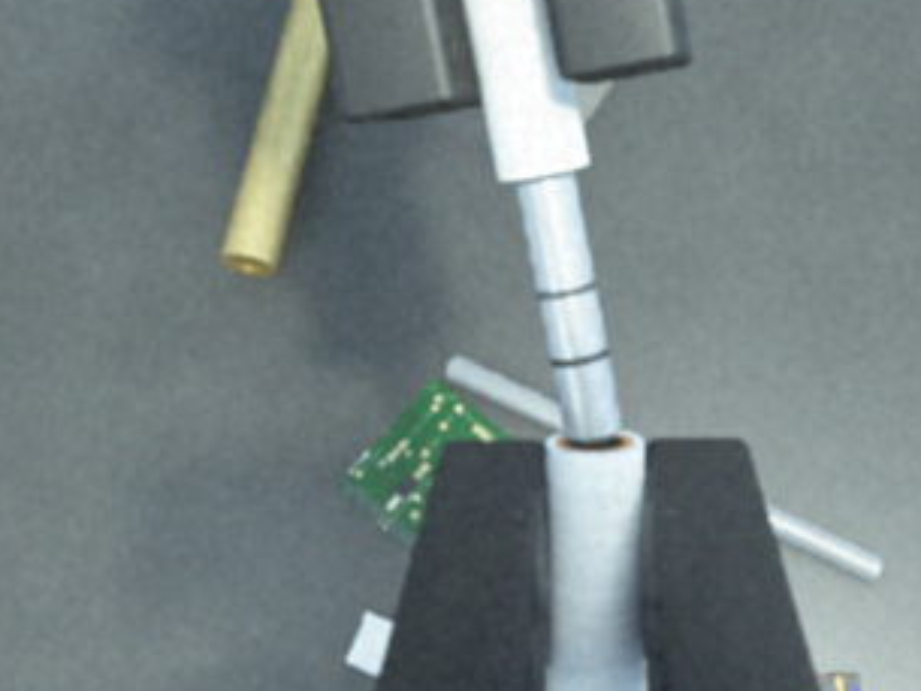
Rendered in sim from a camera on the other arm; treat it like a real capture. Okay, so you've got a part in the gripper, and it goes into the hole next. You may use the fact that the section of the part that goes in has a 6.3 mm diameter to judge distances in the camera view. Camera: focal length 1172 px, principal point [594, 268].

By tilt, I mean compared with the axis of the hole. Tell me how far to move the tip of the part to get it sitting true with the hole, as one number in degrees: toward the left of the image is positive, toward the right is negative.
10°
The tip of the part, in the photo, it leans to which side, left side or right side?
right
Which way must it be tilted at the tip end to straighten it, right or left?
left
